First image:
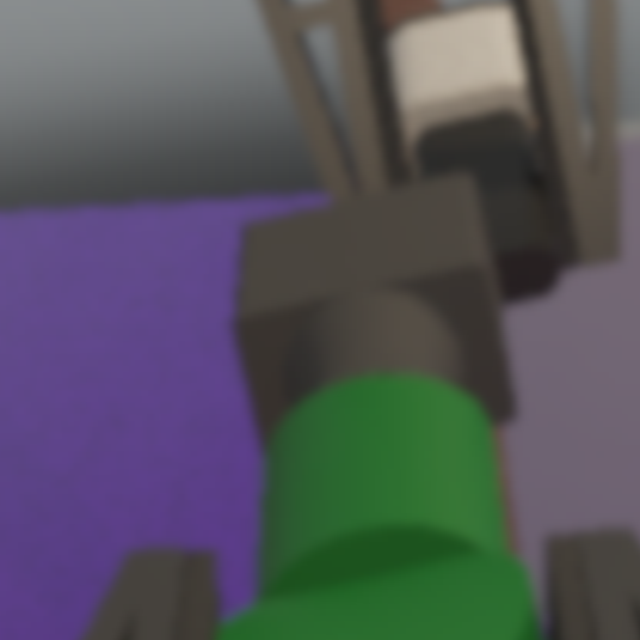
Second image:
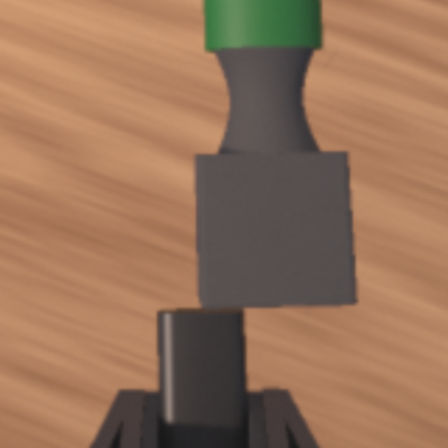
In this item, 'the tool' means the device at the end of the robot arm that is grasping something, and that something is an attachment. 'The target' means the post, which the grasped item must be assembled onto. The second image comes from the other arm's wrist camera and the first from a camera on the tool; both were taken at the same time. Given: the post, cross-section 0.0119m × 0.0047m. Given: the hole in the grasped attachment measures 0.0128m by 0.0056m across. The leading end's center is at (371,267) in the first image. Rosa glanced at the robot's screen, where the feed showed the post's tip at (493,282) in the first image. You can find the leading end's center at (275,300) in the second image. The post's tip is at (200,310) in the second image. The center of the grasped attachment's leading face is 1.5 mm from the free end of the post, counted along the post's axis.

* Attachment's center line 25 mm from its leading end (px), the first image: (376,410)
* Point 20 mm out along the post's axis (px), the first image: (510,394)
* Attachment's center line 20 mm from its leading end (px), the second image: (268,142)
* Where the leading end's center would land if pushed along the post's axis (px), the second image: (275,313)
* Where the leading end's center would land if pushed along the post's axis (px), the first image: (371,260)
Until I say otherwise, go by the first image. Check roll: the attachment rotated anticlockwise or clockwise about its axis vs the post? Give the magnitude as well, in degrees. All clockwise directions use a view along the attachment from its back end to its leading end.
0 deg
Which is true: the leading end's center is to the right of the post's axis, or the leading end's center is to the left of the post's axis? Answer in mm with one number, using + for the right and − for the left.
-10
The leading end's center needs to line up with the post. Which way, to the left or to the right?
Right
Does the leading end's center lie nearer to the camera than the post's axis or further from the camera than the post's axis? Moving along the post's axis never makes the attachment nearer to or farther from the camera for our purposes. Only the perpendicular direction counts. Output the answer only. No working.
Nearer
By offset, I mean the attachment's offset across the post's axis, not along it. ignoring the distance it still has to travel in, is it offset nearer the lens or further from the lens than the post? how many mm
nearer the lens, 3 mm
